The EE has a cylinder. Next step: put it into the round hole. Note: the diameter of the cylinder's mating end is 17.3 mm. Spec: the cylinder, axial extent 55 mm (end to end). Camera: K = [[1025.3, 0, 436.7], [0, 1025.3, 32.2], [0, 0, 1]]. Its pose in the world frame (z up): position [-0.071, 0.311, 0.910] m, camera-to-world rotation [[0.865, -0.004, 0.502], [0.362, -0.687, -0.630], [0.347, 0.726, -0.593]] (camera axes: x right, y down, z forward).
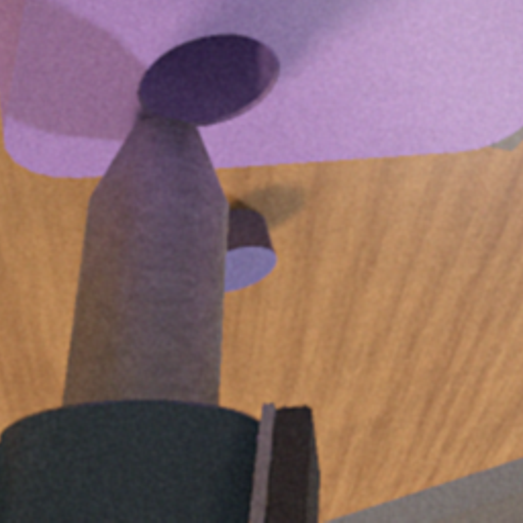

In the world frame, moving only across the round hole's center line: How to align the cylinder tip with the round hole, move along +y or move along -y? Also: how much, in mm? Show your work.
Move right ≈ 7.2 mm, along [0.94, 0.35, 0.00]
Move farther from the camera ≈ -6.5 mm, along [0.35, -0.94, 0.00]
y: 7.2 × 0.35 + -6.5 × -0.94 = 8.6 mm
Answer: +y, 8.6 mm
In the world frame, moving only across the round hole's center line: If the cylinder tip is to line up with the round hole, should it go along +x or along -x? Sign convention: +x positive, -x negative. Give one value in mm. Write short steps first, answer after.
Move right ≈ 7.2 mm, along [0.94, 0.35, 0.00]
Move farther from the camera ≈ -6.5 mm, along [0.35, -0.94, 0.00]
x: 7.2 × 0.94 + -6.5 × 0.35 = 4.5 mm
Answer: 4.5
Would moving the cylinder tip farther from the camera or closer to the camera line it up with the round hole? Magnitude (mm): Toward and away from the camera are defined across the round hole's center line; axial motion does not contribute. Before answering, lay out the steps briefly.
Tip at [165, 134], round hole at [210, 82]
Gap along the axis ≈ 1.5 mm
Pushed straight in, it lands at [163, 125]
Its miss has a component of 29.8 px farther from the camera
Scale that way ≈ 4.59 px/mm
Offset = 29.8 / 4.59 = 6.5 mm
Answer: Closer, 6.5 mm
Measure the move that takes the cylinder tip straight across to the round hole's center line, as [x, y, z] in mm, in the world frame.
[4.4, 8.6, 0.0]
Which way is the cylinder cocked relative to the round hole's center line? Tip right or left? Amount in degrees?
Right, 16°
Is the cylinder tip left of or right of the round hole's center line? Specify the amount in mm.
Left, 7.2 mm
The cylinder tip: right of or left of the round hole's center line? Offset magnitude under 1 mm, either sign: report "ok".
Left
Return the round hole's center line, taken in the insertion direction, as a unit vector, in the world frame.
[0.00, 0.00, -1.00]
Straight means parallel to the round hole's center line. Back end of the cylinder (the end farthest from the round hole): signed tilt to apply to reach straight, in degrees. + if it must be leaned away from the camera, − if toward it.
-6°
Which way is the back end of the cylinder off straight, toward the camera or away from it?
Away from the camera, by 6°.
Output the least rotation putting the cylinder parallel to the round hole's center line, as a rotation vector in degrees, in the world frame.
[-11, 13, 0]
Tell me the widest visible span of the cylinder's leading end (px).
70 px
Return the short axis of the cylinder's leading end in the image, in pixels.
32 px
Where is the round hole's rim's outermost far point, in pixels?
[219, 121]
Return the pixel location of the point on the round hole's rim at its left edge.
[142, 100]
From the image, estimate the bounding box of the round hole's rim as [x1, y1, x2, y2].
[141, 37, 275, 124]
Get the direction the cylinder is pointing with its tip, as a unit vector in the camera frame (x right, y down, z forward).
[-0.07, -0.82, 0.56]
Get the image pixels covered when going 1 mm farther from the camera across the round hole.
4.7
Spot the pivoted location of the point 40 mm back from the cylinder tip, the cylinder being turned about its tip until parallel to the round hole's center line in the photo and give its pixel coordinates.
[234, 420]
